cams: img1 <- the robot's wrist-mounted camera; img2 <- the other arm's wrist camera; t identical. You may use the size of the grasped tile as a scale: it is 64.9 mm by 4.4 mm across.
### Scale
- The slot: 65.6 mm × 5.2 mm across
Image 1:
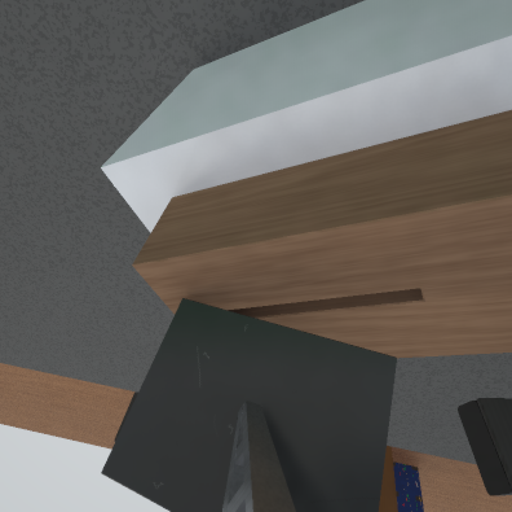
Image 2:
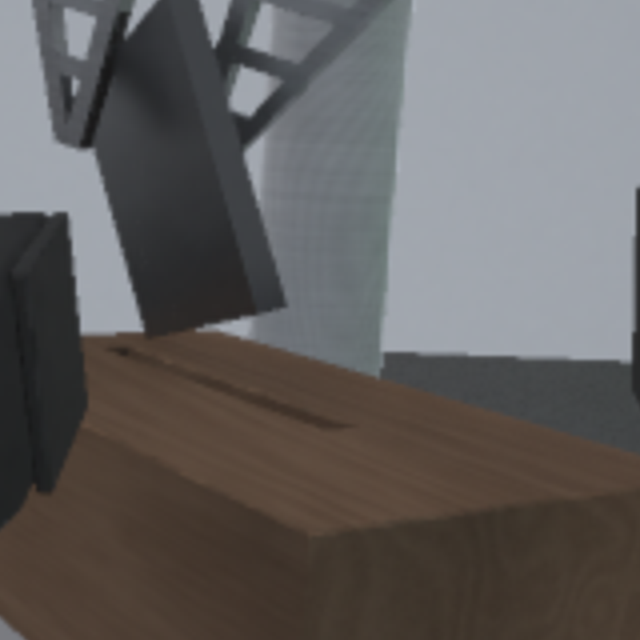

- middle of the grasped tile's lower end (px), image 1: [279, 326]
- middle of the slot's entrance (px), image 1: [307, 307]
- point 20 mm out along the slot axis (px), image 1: [302, 372]
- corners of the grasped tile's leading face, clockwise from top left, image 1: [182, 297], [397, 357], [396, 361], [188, 302]
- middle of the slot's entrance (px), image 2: [213, 382]
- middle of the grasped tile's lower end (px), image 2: [206, 325]
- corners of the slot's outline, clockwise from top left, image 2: [102, 347], [129, 346], [356, 426], [325, 429]
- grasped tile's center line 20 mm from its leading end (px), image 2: [173, 205]
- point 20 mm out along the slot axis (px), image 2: [219, 253]
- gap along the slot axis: 0.0076 m
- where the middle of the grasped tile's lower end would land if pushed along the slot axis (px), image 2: [204, 372]
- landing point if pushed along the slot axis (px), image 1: [282, 304]

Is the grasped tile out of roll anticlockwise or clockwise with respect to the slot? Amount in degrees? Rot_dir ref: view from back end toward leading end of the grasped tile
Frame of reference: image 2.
14° clockwise

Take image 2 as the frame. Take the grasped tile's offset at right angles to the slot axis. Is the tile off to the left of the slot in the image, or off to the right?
It's off to the left.

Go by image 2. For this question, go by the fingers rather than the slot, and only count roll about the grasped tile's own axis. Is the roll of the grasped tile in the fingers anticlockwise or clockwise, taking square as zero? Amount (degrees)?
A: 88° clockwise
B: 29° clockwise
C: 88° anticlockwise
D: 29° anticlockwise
D

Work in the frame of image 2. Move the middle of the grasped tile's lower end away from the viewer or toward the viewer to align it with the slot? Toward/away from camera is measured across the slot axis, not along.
toward

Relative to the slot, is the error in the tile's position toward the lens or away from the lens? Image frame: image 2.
Away from the lens

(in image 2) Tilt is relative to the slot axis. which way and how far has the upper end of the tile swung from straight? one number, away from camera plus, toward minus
+7°

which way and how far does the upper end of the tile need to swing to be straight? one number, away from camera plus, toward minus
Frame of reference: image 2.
-7°

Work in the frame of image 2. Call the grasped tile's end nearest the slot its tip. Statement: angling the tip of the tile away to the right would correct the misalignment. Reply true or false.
false

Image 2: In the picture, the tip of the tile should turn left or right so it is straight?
left
